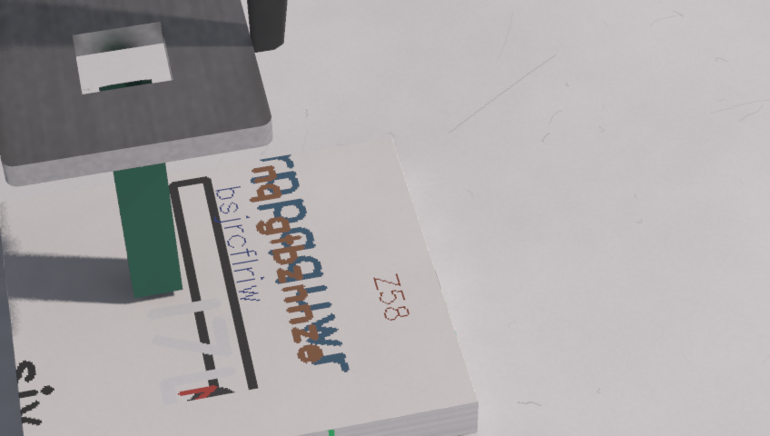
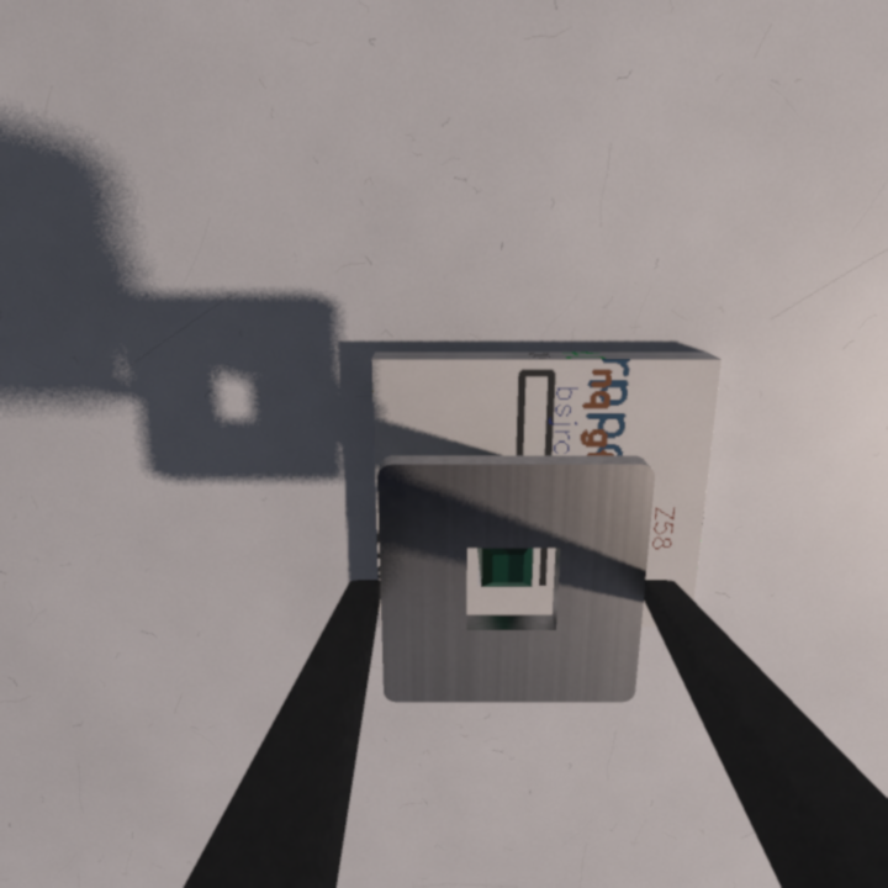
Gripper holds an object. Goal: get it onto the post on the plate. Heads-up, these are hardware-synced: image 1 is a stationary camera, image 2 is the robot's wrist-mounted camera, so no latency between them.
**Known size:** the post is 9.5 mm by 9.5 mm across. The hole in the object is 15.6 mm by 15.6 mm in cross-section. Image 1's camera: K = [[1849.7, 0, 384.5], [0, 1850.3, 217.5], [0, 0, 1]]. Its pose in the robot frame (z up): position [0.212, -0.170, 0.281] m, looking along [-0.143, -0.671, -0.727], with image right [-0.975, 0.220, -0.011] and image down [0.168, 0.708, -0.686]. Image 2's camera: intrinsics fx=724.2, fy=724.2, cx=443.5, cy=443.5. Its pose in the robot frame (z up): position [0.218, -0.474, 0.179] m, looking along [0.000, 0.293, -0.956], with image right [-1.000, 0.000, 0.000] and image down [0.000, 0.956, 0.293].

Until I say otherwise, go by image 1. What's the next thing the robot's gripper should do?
It's lined up and straight, so guide it straight on.
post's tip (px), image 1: (127, 92)
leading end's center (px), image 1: (125, 78)
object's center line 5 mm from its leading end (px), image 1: (122, 57)
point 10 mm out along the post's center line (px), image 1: (120, 50)
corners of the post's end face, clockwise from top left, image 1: (109, 84), (141, 79), (145, 101), (113, 106)
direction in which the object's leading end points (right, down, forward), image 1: [0.01, 0.69, 0.73]
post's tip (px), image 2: (508, 568)
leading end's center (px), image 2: (510, 576)
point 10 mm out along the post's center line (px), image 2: (513, 596)
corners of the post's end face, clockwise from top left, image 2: (493, 554), (524, 554), (523, 582), (492, 582)
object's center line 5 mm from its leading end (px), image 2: (512, 589)
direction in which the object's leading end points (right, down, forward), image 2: [0.00, -0.29, 0.96]
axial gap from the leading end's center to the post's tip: 3.2 mm
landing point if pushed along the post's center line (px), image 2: (508, 567)
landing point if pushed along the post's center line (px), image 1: (127, 92)
